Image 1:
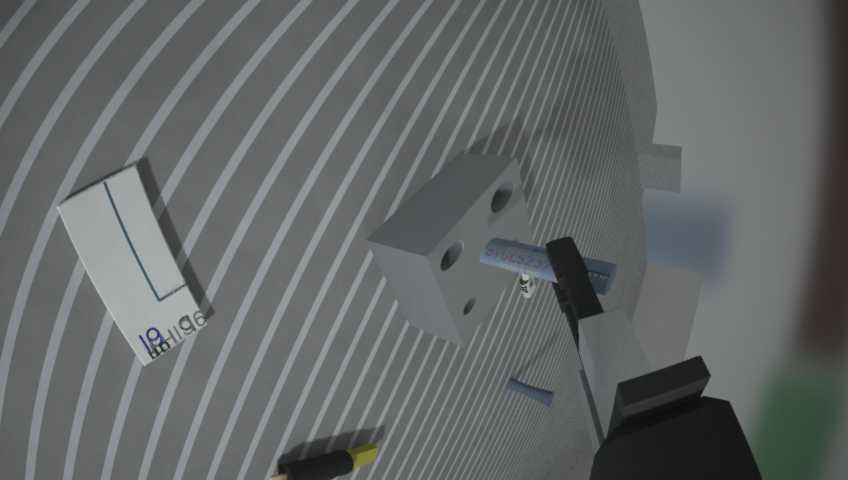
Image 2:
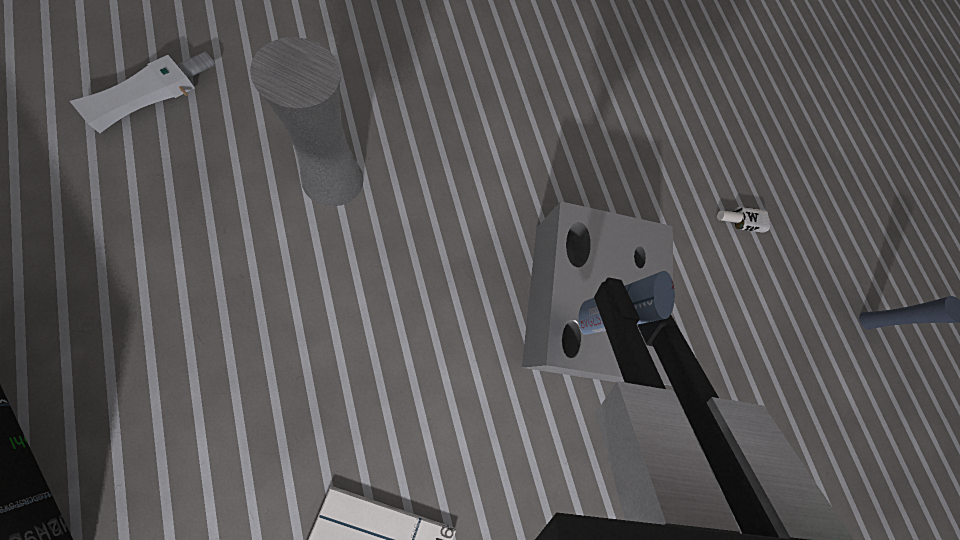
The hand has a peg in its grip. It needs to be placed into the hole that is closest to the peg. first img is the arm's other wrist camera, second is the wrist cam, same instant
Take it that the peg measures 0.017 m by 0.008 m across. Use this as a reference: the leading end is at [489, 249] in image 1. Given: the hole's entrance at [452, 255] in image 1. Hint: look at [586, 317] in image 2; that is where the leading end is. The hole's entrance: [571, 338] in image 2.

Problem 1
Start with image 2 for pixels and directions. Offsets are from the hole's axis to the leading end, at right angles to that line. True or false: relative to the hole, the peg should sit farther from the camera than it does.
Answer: False
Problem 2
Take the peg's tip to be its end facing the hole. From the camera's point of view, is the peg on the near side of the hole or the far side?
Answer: The far side.
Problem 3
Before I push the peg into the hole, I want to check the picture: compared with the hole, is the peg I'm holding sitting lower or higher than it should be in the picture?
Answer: higher
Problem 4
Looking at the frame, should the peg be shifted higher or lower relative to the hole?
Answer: Lower
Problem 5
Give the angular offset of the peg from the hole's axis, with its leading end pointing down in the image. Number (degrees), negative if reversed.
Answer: -1
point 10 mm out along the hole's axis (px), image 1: [469, 259]
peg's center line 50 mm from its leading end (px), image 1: [586, 273]
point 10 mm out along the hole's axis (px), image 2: [580, 336]
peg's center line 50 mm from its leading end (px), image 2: [645, 299]
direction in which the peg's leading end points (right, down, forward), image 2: [-0.18, 0.24, 0.95]
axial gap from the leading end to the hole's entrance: 16.1 mm
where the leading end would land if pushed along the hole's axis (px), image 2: [572, 321]
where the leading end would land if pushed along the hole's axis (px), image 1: [462, 243]
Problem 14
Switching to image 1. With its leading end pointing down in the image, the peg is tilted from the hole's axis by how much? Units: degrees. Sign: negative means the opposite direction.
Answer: -1
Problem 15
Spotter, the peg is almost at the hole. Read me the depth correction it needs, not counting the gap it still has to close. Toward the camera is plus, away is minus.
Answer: +5.8 mm
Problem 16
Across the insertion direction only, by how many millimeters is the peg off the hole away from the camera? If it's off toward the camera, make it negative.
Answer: +5.8 mm
